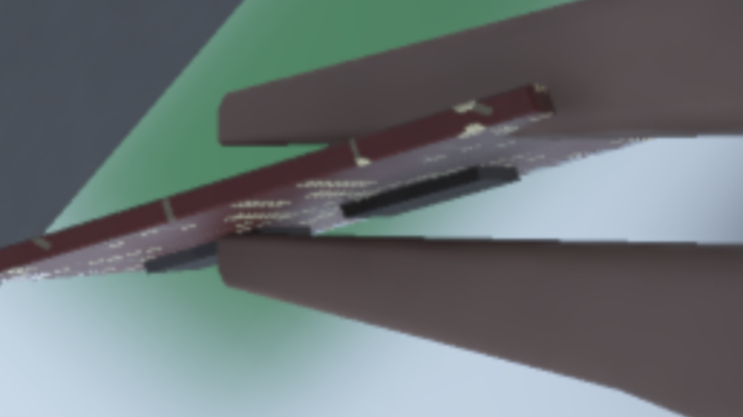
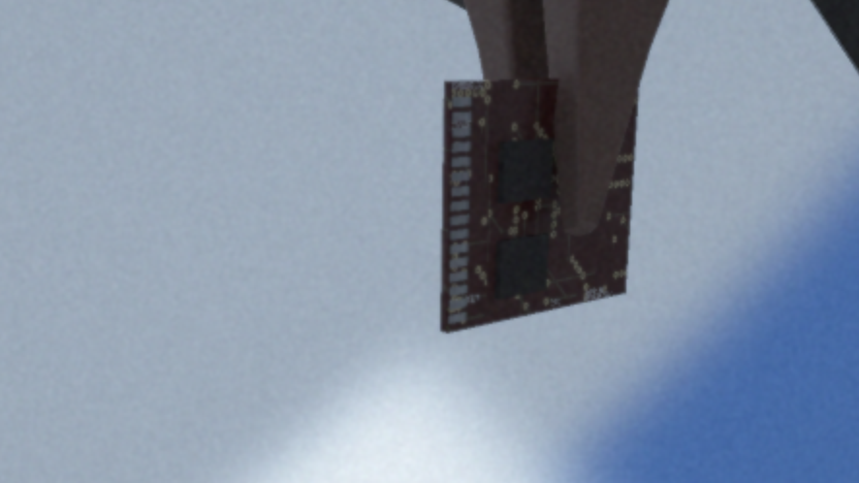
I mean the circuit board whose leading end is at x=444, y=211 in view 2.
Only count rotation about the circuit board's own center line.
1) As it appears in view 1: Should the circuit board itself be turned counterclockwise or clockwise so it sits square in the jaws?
clockwise

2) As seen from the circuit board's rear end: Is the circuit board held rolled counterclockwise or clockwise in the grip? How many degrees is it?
counterclockwise, 18°
